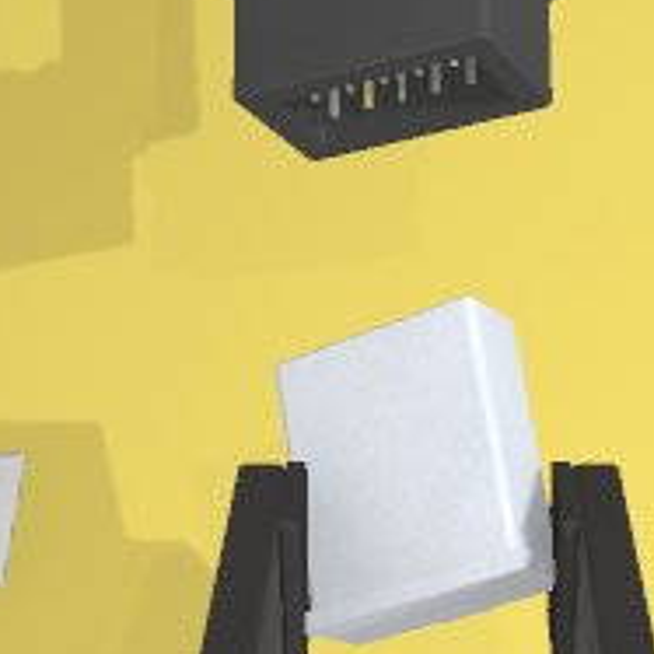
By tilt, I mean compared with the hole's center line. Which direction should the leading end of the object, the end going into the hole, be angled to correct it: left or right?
right
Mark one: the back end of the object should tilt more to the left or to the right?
left
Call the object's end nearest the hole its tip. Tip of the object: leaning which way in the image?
Left
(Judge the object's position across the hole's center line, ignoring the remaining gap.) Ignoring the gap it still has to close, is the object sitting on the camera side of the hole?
No
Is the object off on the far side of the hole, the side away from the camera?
Yes
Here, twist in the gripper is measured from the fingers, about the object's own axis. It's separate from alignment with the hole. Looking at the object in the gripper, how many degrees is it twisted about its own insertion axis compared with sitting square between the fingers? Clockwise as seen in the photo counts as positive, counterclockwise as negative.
-28°
